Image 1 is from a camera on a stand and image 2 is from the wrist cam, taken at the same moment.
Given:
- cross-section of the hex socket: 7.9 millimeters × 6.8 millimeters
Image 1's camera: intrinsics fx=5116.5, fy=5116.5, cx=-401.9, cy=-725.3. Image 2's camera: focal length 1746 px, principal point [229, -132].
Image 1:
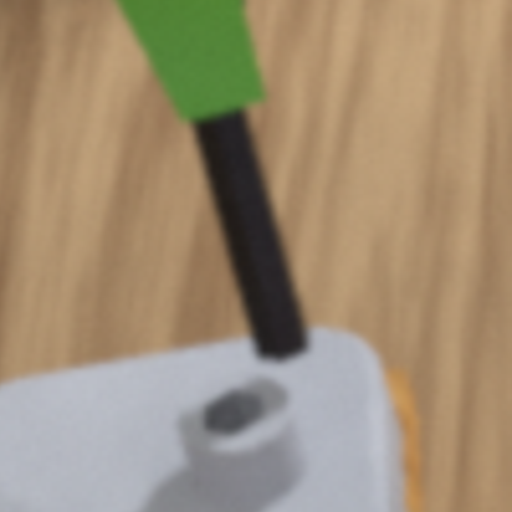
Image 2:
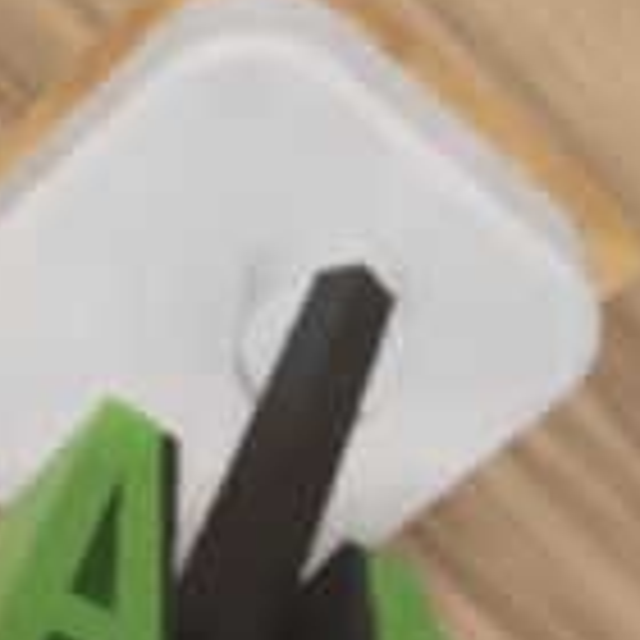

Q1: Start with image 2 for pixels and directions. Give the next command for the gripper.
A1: Tilt the grasped driver bit's rear end 11° right and 11° away from the camera, pivoting on its tip. Shift the grasped driver bit 2.1 mm left and 7.9 mm away from the camera. Then slide it straight in.
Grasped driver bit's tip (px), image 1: [284, 350]
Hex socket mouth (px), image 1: [233, 412]
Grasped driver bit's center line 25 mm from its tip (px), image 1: [229, 154]
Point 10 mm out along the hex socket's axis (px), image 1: [211, 347]
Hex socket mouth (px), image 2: [325, 355]
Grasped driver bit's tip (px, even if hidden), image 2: [351, 302]
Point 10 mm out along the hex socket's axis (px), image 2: [326, 441]
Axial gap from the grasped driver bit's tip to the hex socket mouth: 4.1 mm
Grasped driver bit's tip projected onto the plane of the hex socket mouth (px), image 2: [351, 270]
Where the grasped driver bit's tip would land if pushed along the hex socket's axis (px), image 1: [293, 376]
